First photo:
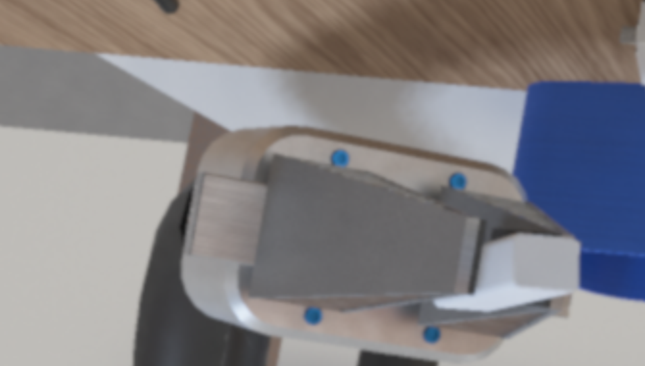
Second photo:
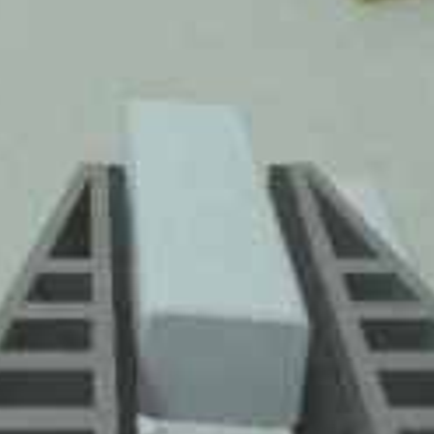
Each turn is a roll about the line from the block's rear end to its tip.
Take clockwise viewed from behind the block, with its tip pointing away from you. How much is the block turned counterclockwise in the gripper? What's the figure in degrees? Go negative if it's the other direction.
-5
